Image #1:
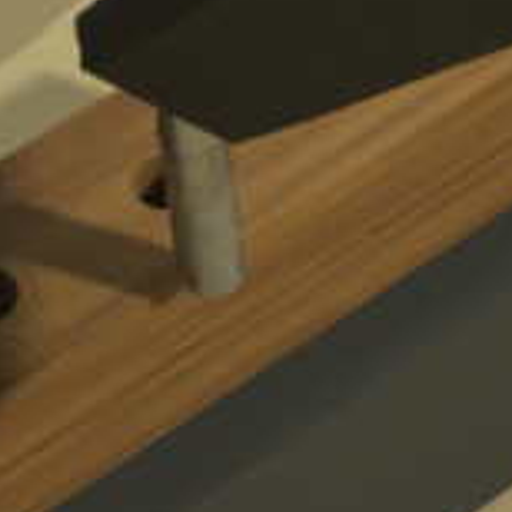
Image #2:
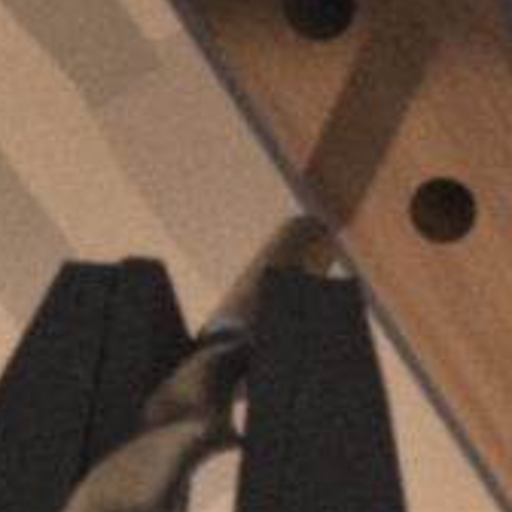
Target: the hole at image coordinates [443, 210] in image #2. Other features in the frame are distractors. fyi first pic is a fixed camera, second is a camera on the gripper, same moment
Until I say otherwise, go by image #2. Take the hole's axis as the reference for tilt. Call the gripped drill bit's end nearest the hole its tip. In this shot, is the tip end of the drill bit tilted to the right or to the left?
It's tilted to the right.
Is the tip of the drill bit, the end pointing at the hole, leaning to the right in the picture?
Yes
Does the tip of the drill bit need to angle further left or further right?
Further left
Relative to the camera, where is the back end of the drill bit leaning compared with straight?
Toward the camera
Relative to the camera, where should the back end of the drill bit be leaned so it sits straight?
Away from the camera
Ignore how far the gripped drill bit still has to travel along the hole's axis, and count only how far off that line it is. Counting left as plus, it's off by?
9.6 mm
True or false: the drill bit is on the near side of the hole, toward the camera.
False
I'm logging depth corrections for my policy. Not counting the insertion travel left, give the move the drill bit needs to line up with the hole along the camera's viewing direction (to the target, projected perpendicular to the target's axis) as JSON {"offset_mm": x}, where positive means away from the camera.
{"offset_mm": -5.3}
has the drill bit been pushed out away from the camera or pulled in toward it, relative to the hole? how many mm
pushed out away from the camera, 5.3 mm
